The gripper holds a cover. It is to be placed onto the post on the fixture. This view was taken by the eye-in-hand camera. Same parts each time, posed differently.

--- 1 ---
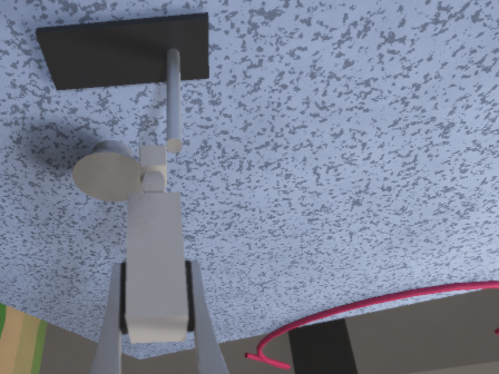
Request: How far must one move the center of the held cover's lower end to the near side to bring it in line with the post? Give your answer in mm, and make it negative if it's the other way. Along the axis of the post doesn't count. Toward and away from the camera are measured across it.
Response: +3.6
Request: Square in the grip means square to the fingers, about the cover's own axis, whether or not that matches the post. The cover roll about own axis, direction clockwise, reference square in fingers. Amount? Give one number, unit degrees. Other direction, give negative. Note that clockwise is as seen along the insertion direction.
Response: 0

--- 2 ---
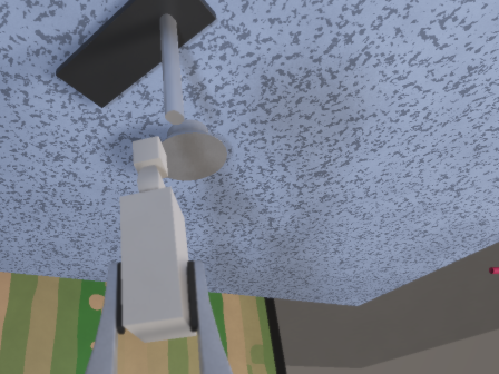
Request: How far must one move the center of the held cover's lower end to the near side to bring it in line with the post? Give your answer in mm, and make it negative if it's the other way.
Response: +7.8
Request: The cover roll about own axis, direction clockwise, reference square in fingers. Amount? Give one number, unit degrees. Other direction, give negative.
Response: -14

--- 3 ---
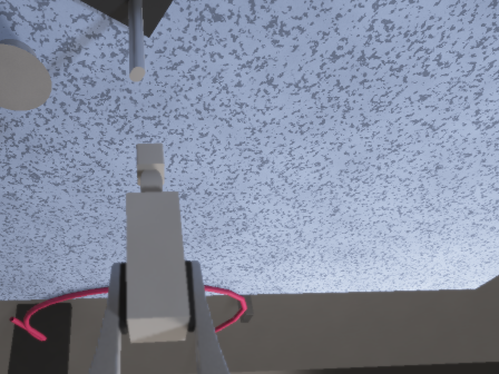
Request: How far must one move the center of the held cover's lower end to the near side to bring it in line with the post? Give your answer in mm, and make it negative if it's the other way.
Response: +3.4
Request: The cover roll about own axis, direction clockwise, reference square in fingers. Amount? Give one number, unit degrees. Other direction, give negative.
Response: +1

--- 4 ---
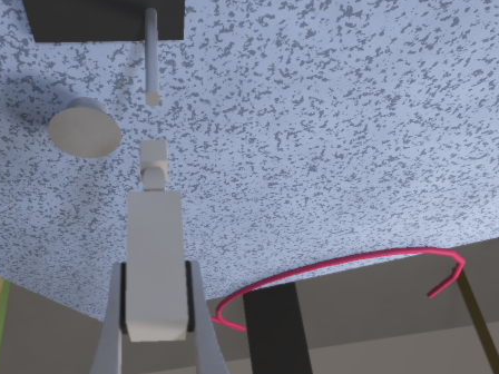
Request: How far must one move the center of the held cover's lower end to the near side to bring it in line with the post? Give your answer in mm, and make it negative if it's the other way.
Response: 0.0
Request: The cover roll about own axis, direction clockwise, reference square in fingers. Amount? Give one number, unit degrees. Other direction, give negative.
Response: 0

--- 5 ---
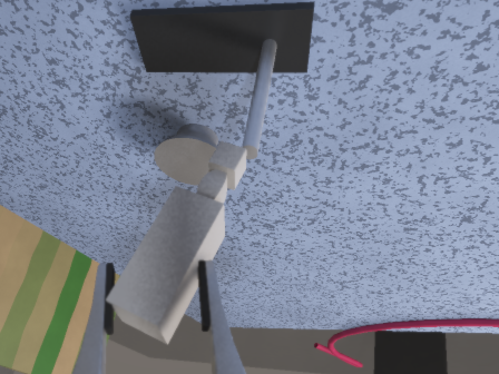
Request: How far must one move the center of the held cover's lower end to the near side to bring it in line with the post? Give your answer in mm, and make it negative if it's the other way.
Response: +1.1
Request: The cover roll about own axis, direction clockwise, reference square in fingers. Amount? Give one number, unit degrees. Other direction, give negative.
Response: -9

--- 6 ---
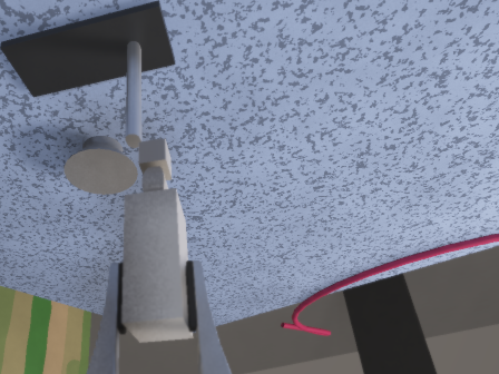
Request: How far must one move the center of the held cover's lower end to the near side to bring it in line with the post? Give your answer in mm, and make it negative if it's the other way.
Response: -2.4
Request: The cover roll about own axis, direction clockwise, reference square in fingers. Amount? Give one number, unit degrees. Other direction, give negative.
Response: -11

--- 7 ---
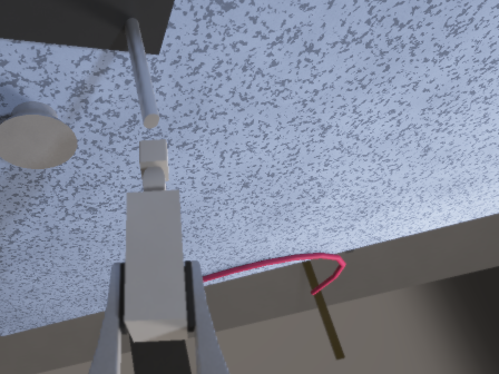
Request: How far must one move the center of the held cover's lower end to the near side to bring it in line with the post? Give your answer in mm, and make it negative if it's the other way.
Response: +3.6
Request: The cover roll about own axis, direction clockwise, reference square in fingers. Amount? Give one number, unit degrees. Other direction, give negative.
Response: -3

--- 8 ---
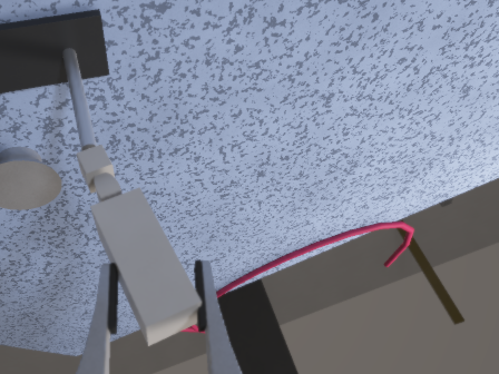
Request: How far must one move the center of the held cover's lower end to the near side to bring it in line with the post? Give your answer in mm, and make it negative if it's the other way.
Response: +0.3
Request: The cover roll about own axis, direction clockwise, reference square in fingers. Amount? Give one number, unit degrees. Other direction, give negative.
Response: 0
